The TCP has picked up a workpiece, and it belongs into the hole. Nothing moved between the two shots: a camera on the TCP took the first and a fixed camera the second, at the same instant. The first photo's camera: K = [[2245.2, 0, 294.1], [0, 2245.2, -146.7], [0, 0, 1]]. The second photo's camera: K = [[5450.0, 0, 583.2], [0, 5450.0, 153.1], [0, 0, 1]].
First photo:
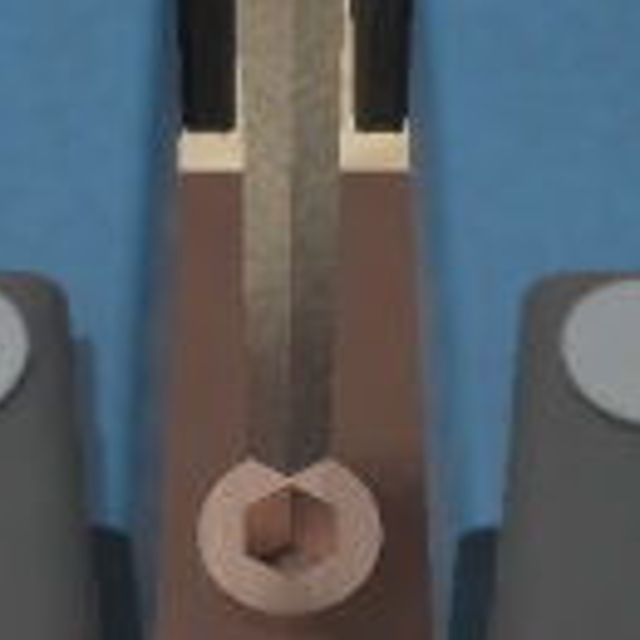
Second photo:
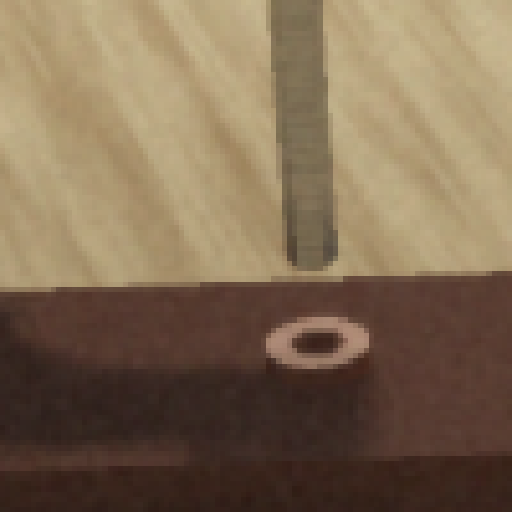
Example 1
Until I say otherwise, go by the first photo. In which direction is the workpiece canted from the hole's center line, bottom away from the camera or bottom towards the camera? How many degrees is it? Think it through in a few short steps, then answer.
If it were straight, the workpiece would be seen about 34° from end-on
It's seen about 34° from end-on
Its top leans 34 - 34 = 0°
Answer: 0°
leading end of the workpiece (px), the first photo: (288, 439)
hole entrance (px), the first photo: (289, 530)
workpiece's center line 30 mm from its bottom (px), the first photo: (292, 51)
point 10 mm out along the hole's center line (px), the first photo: (290, 426)
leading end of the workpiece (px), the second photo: (312, 261)
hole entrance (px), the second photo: (317, 342)
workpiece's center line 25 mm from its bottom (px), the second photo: (296, 28)
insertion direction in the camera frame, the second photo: [0.04, 0.89, 0.45]
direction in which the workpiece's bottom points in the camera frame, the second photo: [0.04, 0.89, 0.45]
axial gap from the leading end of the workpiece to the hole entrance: 8.8 mm
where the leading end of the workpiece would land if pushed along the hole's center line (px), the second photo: (317, 342)
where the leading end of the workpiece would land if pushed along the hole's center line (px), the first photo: (288, 530)
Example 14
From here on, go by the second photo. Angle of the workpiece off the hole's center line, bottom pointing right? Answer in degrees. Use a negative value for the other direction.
0
